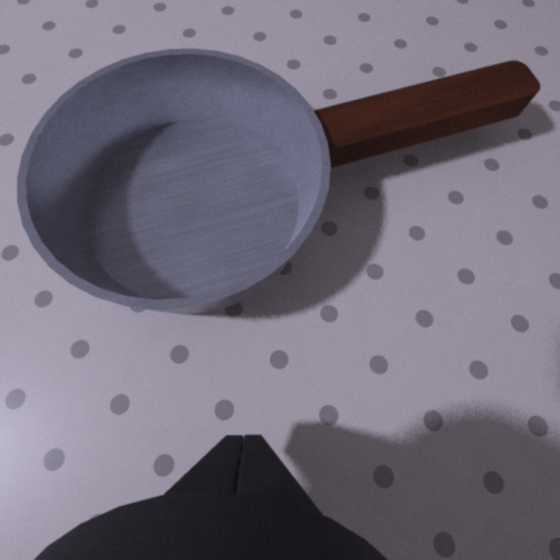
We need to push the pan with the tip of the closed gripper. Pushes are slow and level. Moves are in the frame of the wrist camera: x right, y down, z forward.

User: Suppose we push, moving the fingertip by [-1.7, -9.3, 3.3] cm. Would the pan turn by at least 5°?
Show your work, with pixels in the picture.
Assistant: The push goes from [244, 449] to [211, 195].
In the picture, it goes mostly up.
The center of mass is at [209, 186]. Projected to the push's height, it's at [205, 172].
The push's line passes through the center of mass.
Pushing up, through the center of mass, slides it with almost no turn.
Answer: No.
